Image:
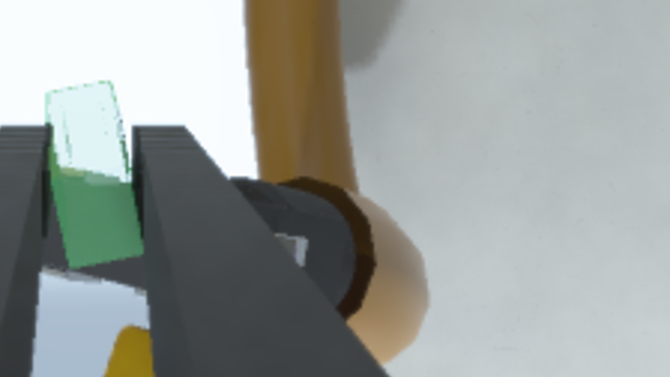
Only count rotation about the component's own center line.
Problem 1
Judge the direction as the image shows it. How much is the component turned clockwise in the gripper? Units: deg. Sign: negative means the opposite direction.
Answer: -11

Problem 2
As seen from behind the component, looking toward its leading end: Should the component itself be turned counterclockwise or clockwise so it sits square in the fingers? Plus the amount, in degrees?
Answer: Clockwise, 11 degrees
